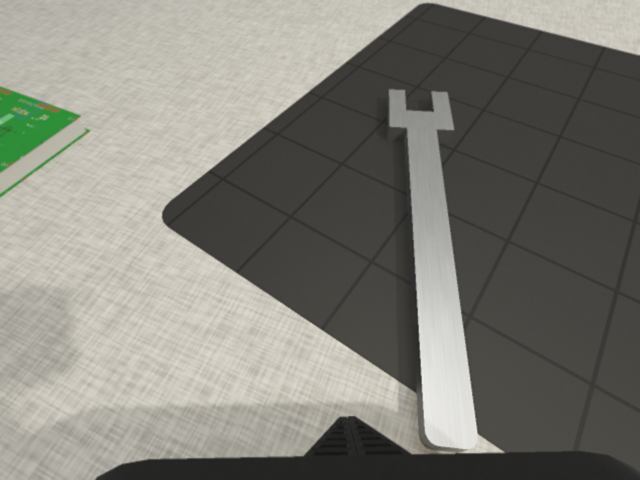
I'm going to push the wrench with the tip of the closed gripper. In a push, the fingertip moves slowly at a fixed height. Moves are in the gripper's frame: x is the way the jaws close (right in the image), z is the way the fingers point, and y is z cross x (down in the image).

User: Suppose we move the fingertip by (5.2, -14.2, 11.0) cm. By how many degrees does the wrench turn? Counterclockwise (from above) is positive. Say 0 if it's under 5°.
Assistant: 0
